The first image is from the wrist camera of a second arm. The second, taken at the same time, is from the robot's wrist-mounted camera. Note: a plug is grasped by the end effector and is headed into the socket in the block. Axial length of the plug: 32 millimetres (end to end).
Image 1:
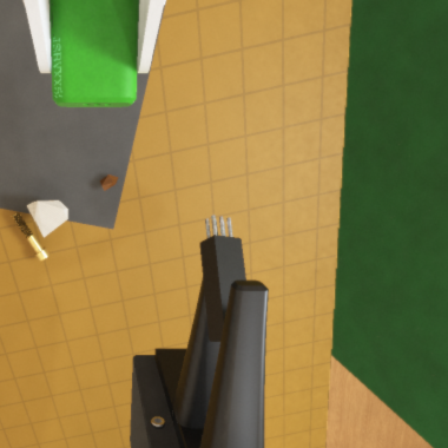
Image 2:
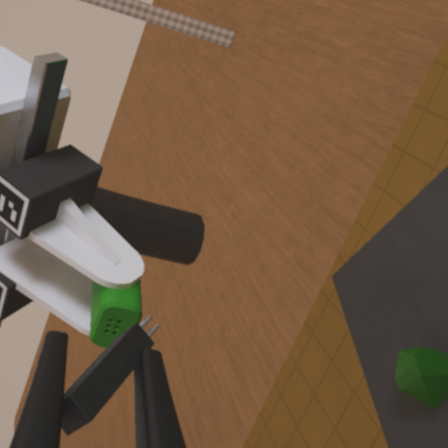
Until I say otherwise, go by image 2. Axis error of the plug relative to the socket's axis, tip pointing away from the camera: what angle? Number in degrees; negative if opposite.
13
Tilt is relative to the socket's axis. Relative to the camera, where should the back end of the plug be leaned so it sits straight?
Away from the camera
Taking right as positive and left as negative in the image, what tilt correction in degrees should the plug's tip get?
-30°
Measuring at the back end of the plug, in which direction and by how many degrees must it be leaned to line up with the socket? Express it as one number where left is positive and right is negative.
-30°
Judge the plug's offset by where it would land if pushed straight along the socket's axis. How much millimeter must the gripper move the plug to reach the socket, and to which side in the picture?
9.2 mm to the left
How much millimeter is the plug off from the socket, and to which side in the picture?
9.2 mm to the right
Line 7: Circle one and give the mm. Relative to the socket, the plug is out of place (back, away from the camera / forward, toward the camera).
Forward, toward the camera, 31.1 mm
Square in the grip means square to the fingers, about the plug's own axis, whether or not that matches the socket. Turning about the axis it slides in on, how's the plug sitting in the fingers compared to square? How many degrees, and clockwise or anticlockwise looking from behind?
23 degrees clockwise
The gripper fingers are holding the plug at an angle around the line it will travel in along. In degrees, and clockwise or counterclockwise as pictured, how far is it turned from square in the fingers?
23 degrees, clockwise
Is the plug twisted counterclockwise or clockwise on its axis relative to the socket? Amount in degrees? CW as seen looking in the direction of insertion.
22° clockwise
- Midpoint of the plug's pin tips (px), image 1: (217, 218)
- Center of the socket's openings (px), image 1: (97, 104)
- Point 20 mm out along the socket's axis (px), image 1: (96, 188)
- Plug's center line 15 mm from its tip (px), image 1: (223, 273)
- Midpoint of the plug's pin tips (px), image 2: (147, 326)
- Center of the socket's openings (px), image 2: (113, 326)
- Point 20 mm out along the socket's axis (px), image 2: (113, 383)
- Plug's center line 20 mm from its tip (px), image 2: (102, 377)
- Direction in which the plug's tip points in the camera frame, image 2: [0.51, -0.28, 0.81]
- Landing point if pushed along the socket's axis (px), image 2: (142, 248)
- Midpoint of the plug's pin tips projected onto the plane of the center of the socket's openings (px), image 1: (230, 104)
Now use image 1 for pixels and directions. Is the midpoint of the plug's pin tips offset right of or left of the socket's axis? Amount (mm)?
32.0 mm right
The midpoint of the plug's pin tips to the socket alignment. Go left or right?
Left
